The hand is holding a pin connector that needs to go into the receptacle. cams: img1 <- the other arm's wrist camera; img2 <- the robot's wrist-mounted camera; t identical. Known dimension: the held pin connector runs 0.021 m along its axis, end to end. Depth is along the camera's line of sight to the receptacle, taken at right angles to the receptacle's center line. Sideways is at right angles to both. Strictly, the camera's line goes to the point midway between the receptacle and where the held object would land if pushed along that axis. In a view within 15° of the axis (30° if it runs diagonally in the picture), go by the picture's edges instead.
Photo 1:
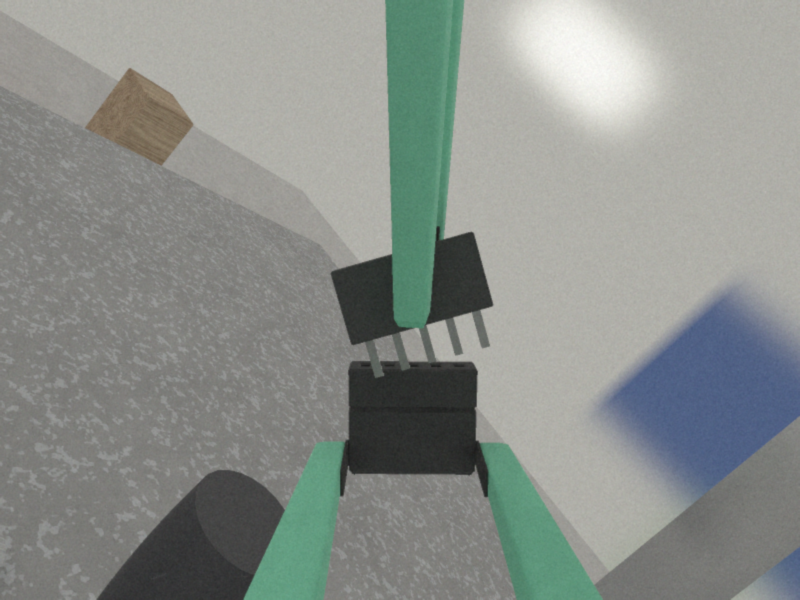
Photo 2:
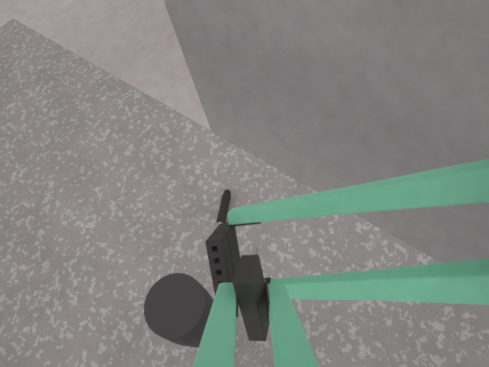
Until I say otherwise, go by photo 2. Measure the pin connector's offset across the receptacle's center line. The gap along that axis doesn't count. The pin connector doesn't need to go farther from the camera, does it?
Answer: Yes, it does.

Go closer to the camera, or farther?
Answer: Farther.

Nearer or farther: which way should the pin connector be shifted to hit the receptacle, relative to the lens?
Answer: Farther

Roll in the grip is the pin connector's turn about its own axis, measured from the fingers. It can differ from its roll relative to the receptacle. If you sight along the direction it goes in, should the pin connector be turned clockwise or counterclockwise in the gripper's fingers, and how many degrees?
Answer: Clockwise, 14 degrees

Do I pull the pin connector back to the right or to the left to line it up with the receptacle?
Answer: left

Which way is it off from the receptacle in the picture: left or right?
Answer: Right

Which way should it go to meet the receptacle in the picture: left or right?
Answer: Left

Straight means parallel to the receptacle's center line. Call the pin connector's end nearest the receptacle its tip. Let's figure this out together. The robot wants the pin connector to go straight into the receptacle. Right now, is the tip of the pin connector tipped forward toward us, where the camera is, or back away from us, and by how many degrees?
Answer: Forward toward us, 16 degrees.

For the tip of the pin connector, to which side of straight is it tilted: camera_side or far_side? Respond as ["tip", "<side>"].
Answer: ["tip", "camera_side"]

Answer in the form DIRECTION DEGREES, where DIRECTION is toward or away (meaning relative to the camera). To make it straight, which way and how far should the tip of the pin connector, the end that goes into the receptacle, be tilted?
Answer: away 16
